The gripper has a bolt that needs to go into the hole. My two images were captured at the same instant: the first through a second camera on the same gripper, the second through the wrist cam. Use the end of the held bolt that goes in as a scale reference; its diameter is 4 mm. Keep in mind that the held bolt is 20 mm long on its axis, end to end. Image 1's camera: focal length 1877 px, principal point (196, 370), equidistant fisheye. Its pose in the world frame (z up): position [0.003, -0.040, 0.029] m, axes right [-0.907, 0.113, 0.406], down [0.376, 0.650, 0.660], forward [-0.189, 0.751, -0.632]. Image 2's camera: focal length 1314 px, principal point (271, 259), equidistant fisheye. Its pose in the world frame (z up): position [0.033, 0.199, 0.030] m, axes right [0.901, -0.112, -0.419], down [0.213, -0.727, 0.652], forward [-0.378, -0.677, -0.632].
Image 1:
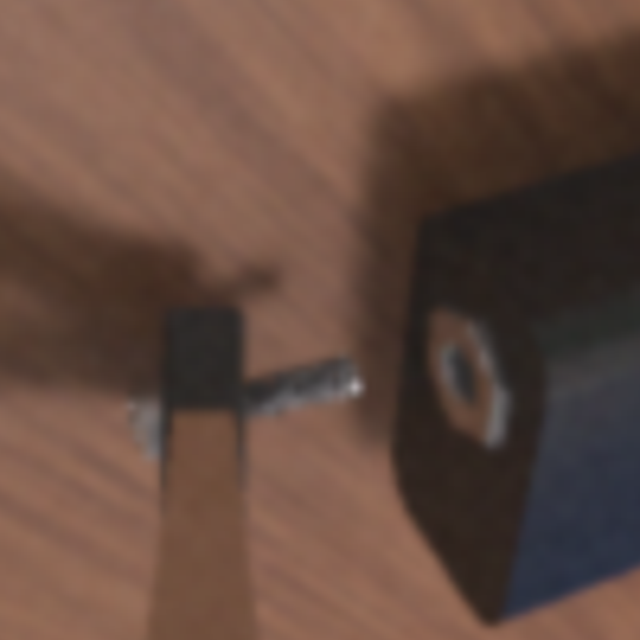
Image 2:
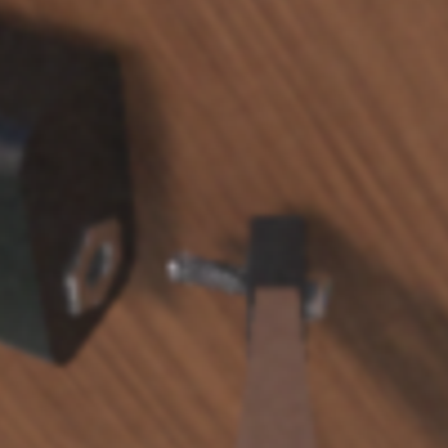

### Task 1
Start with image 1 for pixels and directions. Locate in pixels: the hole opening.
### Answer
(460, 377)
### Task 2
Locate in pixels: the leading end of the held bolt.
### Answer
(350, 374)
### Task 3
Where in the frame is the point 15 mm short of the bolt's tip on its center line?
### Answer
(188, 414)
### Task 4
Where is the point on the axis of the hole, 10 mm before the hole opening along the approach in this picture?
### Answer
(360, 410)
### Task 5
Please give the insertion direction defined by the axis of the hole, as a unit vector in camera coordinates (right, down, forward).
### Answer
[0.91, -0.29, 0.28]
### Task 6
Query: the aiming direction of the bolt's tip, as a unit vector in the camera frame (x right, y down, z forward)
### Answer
[0.96, -0.23, 0.17]
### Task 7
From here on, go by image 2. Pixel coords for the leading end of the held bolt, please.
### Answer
(174, 266)
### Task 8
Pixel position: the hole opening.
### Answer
(98, 267)
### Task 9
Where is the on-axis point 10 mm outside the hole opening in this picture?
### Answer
(167, 291)
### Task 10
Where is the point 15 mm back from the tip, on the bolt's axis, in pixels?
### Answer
(287, 289)
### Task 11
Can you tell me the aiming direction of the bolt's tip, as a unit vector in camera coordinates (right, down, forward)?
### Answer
[-0.95, -0.19, 0.23]
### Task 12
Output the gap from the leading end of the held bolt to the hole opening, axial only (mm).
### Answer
9 mm
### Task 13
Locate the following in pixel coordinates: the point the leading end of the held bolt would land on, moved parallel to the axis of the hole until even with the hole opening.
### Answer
(114, 245)
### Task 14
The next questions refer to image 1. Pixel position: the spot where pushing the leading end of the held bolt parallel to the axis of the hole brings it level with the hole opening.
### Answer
(437, 346)
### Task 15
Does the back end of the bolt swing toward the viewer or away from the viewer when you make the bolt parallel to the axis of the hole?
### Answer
Toward
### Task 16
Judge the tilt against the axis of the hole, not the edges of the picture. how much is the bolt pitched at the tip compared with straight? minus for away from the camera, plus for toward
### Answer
+6.2°
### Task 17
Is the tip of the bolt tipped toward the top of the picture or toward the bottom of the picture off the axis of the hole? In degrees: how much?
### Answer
Down, 4.4°
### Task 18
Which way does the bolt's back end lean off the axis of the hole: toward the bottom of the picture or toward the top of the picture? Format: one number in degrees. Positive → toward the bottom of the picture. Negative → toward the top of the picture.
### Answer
-4.4
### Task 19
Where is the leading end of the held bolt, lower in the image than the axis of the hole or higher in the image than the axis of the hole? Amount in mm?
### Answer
Higher, 3 mm
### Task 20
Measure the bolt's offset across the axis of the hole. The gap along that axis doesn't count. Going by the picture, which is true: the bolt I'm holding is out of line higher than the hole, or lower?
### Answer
higher
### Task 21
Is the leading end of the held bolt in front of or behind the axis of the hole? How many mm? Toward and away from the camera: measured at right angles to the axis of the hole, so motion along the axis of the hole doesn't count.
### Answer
Behind, 3 mm
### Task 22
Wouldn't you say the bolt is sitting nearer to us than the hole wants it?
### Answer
No
